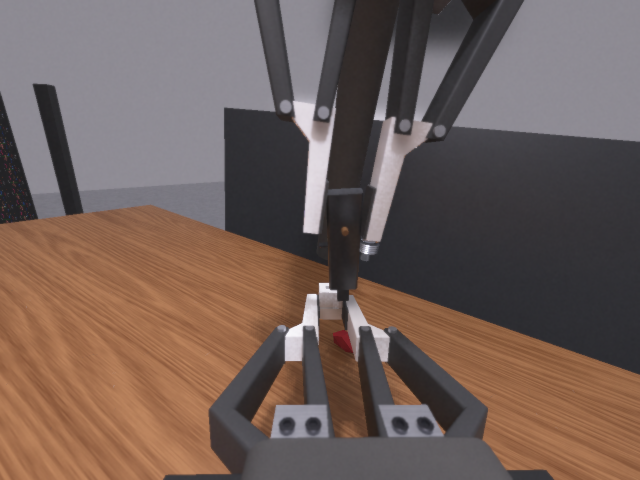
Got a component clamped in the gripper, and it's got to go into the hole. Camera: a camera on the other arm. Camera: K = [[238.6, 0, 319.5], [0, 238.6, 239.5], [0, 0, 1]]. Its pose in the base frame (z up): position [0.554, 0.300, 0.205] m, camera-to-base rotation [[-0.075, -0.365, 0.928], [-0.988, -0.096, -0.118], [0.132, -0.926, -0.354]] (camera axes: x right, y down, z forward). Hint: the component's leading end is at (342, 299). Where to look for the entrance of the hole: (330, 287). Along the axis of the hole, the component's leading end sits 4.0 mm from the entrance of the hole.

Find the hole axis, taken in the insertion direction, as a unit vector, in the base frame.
[-0.02, -0.09, -1.00]
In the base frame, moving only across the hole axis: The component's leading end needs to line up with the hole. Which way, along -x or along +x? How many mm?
+x, 21.0 mm
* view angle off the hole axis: 59°
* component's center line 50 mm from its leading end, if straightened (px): (348, 224)
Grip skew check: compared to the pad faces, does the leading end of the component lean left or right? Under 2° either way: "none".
right
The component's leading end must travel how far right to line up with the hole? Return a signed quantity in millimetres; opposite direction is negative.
-8.7
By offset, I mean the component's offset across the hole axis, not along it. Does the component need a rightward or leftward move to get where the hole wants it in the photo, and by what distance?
Leftward, 8.7 mm
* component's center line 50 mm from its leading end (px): (343, 235)
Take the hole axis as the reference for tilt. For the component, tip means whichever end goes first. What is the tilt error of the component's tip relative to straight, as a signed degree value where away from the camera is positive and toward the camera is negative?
+15°
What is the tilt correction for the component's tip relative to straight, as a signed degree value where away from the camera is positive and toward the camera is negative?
-15°
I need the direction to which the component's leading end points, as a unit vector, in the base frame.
[0.23, -0.19, -0.95]
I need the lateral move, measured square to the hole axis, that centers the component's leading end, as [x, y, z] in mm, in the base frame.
[21.0, 5.0, -0.9]
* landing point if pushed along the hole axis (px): (342, 304)
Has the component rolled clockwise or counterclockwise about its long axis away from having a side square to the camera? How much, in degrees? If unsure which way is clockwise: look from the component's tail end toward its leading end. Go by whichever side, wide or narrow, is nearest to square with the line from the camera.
Unclear from this view: somewhere between 11° clockwise and 31° counterclockwise. A closer look or another angle would help.
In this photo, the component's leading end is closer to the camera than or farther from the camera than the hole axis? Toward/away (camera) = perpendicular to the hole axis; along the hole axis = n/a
closer
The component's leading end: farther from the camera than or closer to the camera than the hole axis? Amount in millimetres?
closer, 19.8 mm
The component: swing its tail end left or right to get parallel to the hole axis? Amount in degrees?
right, 3°
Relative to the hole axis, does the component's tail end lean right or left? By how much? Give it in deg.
left, 3°
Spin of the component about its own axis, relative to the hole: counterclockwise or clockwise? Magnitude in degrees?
Hard to tell from this view: somewhere between 25° clockwise and 17° counterclockwise. I'd look again from closer, or from another side.
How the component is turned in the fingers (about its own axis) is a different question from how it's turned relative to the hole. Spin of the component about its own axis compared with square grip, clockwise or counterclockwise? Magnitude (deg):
Hard to tell from this view: probably between 7° clockwise and 34° counterclockwise. I'd look again from closer, or from another side.
